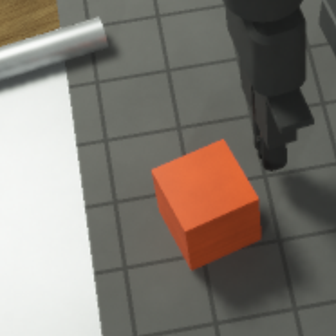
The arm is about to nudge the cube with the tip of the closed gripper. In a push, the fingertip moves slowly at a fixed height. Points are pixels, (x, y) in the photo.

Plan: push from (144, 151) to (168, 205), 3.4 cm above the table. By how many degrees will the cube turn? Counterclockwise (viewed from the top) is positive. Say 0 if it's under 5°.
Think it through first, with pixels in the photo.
In the photo, it goes mostly down.
The center of mass is at (207, 205). Projected to the push's height, it's at (206, 197).
The push's line passes left of the center of mass.
Pushing down, left of the center of mass, turns it counterclockwise.
Answer: 40
